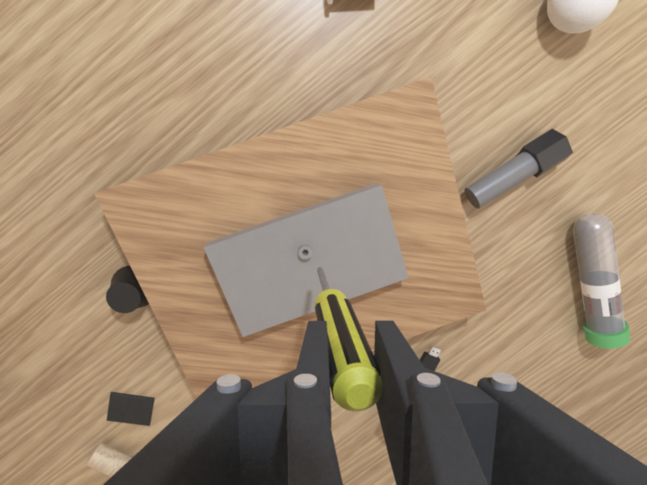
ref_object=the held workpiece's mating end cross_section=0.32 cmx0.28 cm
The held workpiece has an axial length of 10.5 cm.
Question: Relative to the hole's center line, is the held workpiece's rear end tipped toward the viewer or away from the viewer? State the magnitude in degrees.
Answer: 0°
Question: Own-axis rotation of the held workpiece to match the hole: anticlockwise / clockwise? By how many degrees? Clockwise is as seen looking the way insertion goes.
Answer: Hard to tell from this view: somewhere between 5° clockwise and 38° anticlockwise. I'd look again from closer, or from another side.
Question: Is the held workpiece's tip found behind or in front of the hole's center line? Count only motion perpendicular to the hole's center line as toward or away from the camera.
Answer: Behind
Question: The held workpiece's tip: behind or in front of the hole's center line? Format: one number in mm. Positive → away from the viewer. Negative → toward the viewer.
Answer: 3.7
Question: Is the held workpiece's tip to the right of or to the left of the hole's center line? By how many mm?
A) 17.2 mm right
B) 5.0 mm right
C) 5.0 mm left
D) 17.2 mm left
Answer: B
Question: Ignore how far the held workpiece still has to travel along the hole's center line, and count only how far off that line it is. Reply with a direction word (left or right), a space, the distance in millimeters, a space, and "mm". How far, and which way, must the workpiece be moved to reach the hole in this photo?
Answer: left 5.0 mm
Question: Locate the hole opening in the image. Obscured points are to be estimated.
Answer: (305, 252)
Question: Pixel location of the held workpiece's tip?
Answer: (319, 269)
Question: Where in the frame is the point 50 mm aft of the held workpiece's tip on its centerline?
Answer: (332, 309)
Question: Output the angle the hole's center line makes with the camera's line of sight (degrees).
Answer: 16°
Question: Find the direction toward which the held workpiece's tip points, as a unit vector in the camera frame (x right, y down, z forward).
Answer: [-0.11, -0.25, 0.96]
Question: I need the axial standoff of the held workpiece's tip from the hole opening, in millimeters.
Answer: 24.2 mm
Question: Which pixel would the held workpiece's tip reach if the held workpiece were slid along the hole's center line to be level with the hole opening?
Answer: (315, 256)
